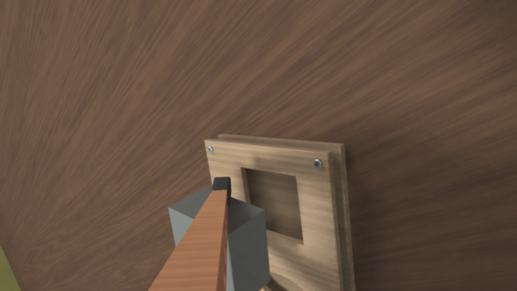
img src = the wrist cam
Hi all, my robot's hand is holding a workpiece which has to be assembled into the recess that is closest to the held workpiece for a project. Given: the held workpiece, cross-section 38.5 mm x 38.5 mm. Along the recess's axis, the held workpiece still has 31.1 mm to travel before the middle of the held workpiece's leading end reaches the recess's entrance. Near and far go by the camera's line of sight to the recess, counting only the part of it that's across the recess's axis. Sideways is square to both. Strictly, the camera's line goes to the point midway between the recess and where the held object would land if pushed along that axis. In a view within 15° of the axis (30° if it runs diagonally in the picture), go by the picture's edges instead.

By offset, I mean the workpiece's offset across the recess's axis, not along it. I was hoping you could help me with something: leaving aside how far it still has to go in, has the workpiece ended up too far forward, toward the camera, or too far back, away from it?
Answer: forward

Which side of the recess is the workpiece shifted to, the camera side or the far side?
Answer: The camera side, 3.7 mm.

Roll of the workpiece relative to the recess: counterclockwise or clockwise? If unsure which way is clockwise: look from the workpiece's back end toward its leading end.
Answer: Clockwise

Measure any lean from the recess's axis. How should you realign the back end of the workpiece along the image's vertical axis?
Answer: Tilt it up

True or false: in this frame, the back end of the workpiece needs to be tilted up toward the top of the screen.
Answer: True

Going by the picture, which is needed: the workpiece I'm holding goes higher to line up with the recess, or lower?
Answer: higher

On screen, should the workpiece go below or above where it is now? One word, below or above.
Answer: above

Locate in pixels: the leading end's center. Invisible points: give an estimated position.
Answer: (237, 232)

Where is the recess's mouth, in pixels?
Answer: (270, 204)

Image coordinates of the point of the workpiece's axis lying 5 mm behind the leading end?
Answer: (230, 237)

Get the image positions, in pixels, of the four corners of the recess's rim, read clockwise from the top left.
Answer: (240, 166), (295, 176), (303, 245), (250, 228)

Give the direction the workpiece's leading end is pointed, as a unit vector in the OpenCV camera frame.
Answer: [0.65, -0.32, 0.69]

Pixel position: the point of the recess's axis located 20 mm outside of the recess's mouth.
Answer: (246, 220)

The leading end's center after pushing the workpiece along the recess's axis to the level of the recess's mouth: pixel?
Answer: (277, 206)
